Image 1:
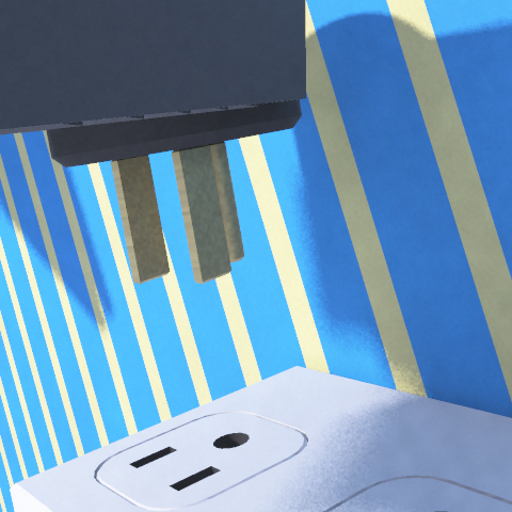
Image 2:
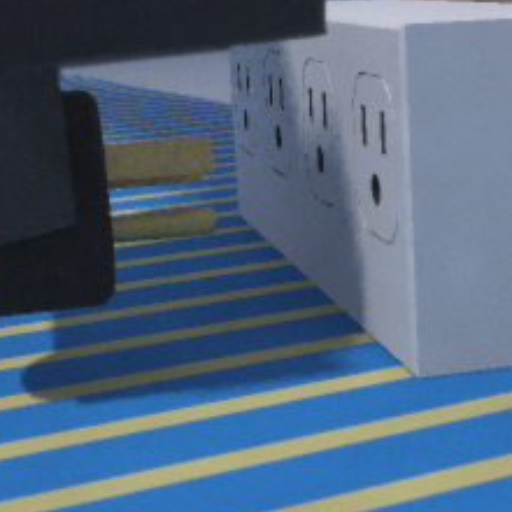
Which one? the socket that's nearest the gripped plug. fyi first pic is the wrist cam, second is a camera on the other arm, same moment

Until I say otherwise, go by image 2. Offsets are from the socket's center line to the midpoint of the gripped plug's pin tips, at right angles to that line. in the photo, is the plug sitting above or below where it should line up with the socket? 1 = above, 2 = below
2
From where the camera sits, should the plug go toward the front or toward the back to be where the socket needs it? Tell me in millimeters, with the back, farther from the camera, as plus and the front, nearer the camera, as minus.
-5.4 mm
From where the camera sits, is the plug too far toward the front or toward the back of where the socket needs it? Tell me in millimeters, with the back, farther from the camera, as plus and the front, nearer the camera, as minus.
+5.4 mm
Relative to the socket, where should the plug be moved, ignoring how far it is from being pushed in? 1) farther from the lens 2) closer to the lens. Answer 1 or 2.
2
